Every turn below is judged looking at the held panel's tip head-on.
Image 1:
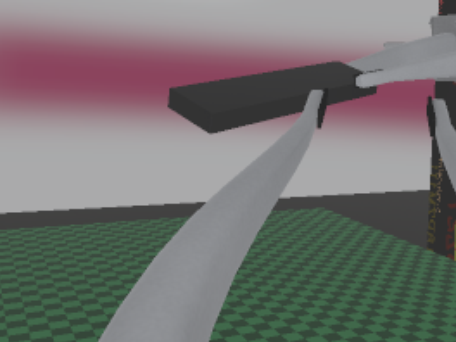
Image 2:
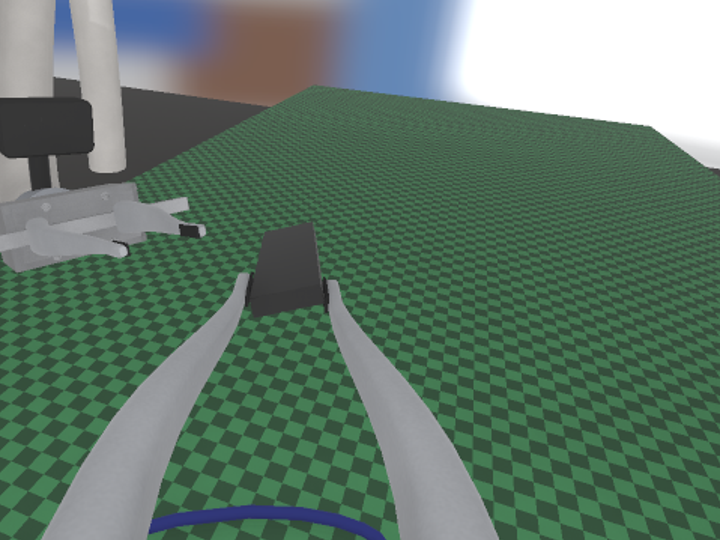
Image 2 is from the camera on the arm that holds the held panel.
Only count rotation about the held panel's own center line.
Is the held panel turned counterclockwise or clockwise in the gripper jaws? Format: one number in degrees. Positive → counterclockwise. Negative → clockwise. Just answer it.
-17
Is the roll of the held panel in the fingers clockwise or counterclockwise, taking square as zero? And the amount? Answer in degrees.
17 degrees clockwise
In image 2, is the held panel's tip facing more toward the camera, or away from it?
Away
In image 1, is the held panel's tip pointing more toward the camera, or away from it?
Toward
